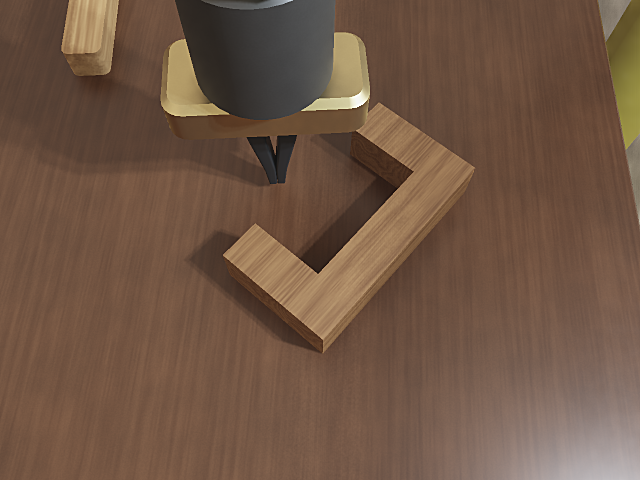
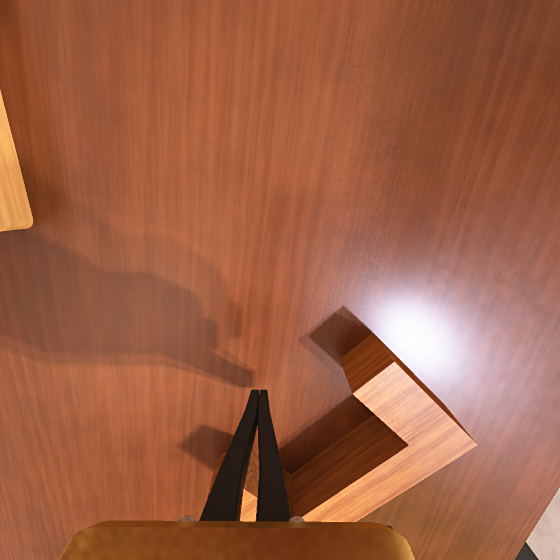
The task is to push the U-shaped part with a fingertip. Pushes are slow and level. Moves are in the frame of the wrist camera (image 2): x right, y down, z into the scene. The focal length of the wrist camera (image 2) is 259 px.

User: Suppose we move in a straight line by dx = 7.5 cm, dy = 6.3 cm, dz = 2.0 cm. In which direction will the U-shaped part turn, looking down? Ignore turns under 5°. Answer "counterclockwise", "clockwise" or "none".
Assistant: none

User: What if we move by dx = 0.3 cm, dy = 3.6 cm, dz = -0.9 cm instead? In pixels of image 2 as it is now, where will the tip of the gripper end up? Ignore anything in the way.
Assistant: (263, 469)
